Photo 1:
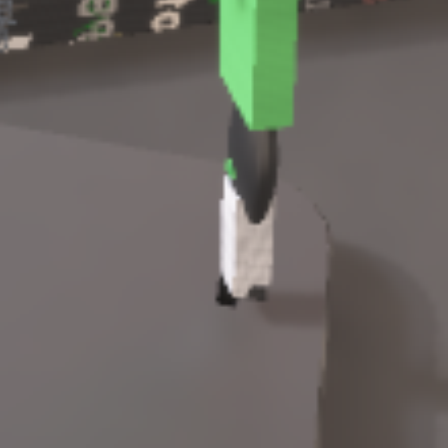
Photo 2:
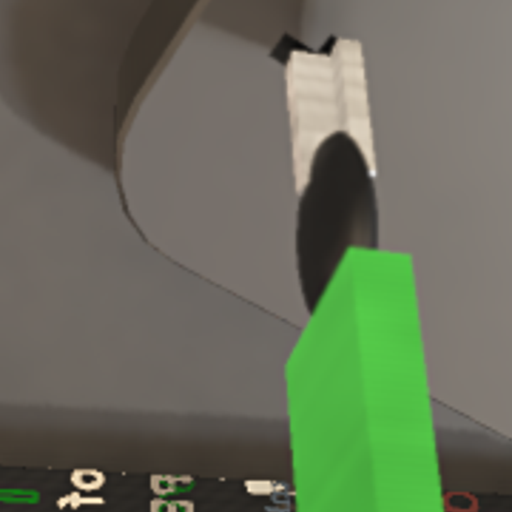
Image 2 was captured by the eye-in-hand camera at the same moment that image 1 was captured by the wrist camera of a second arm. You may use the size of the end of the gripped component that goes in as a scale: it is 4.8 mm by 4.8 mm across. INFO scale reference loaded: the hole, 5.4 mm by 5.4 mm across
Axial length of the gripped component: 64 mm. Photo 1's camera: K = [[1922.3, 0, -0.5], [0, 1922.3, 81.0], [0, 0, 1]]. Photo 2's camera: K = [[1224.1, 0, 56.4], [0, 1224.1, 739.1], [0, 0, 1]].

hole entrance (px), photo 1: [242, 290]
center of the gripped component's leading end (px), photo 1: [247, 282]
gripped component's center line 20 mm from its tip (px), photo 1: [253, 125]
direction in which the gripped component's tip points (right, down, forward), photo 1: [0.03, 0.86, 0.50]
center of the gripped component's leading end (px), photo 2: [318, 63]
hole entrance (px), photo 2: [304, 61]
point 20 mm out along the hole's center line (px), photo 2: [322, 224]
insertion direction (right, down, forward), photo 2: [0.04, -0.86, 0.51]
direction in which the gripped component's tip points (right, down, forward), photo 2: [0.00, -0.94, 0.34]
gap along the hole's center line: 3 mm
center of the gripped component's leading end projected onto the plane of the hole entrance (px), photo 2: [315, 40]
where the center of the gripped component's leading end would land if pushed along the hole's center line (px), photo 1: [243, 302]
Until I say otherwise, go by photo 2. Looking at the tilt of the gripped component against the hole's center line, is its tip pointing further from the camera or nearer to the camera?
nearer
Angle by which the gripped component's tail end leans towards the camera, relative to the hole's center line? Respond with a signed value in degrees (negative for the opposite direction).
-11
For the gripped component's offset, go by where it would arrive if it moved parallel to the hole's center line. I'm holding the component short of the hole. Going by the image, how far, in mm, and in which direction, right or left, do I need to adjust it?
1 mm, left
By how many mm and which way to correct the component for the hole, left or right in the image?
1 mm left
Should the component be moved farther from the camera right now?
Yes
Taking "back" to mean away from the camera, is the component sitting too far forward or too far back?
too far forward
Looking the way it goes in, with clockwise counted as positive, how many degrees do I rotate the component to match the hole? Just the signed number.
+20
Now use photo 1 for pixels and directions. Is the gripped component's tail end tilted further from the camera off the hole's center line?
yes
